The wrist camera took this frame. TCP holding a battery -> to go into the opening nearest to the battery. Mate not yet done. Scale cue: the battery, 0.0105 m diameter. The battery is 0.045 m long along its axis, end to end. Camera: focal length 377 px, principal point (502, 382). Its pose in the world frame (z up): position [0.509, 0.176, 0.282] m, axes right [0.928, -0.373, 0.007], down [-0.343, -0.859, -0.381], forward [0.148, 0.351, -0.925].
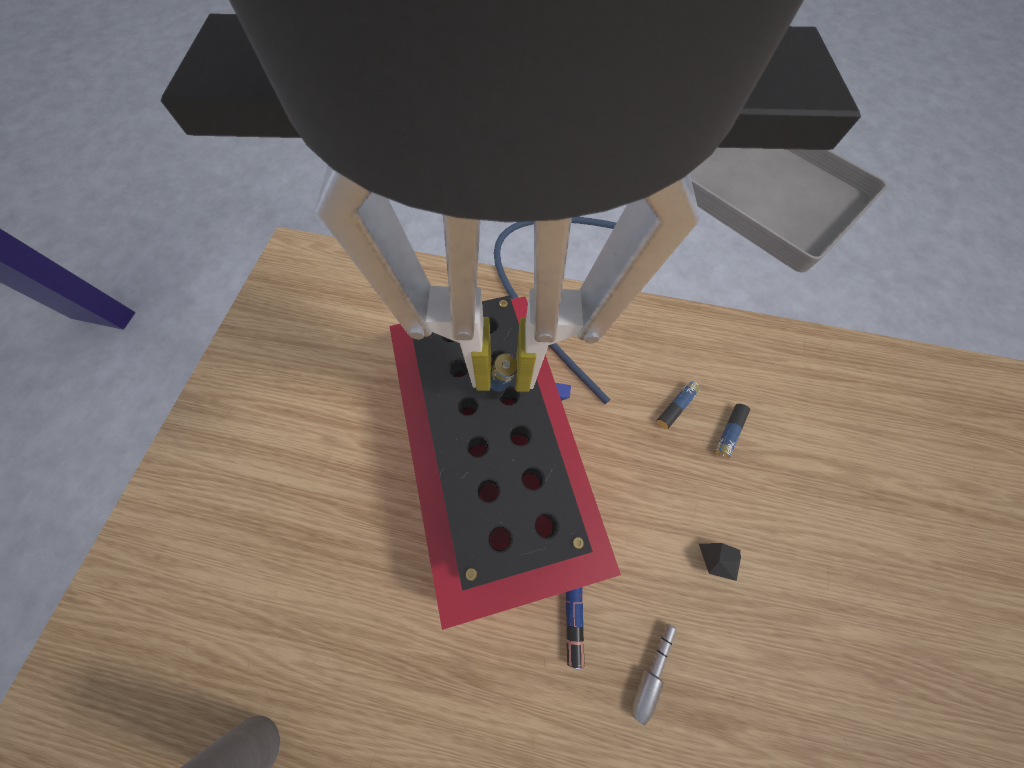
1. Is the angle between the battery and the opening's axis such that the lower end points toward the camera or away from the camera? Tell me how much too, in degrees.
7° away
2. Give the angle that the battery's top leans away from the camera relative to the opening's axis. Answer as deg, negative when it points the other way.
-7
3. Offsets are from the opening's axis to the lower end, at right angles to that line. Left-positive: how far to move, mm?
-7.9 mm
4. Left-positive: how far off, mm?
7.9 mm
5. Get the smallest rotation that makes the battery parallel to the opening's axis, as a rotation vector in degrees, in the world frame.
[-9, -4, 0]
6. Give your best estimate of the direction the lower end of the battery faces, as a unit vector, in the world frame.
[-0.07, 0.16, -0.98]
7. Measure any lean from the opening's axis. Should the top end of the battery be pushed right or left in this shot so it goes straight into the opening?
Left.
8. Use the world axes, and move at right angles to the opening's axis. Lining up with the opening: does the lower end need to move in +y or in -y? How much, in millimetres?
3.6 mm -y
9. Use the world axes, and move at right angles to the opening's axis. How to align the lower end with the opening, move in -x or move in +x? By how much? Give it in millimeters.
7.1 mm +x
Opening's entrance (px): (508, 395)
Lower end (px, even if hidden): (494, 390)
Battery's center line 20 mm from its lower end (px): (498, 380)
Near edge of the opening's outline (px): (508, 404)
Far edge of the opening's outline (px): (508, 385)
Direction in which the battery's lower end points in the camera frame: [-0.14, 0.26, 0.95]
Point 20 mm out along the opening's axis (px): (509, 381)
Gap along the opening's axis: 5.7 mm
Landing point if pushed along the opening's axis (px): (494, 394)
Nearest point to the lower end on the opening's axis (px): (509, 391)
